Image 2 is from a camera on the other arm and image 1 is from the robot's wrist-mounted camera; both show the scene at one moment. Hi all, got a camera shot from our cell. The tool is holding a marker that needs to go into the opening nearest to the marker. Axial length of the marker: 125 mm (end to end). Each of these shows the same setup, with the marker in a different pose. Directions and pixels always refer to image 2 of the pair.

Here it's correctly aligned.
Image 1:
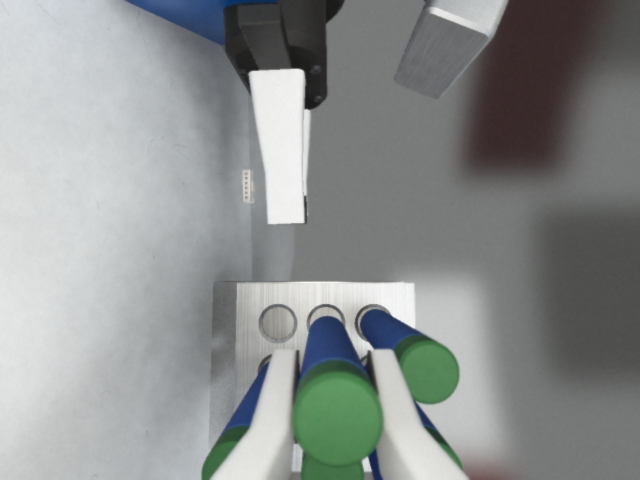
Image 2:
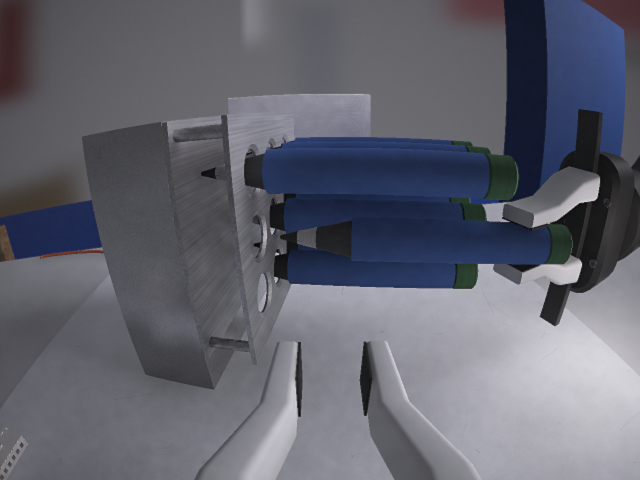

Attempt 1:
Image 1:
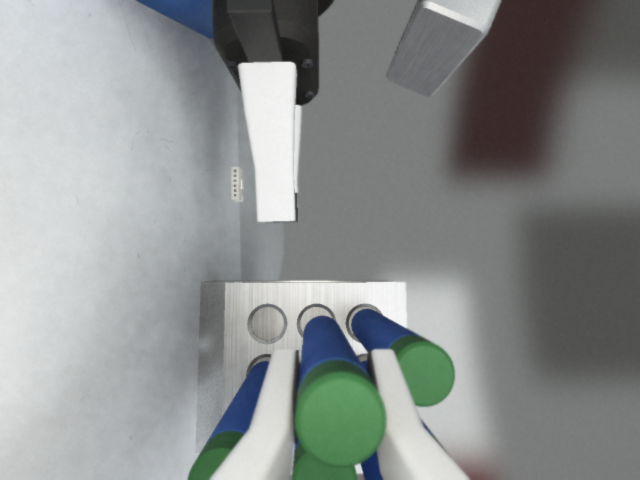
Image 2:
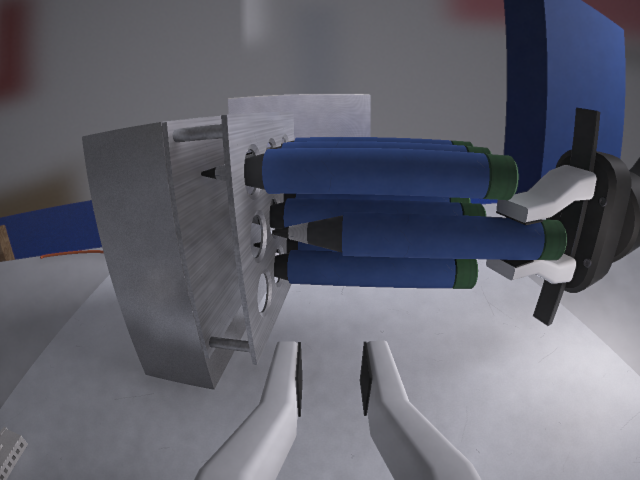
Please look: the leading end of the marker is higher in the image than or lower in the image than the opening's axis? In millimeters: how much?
2 mm higher
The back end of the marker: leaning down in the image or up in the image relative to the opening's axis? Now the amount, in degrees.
0°
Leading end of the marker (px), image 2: (272, 232)
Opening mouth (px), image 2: (259, 236)
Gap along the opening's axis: 6 mm
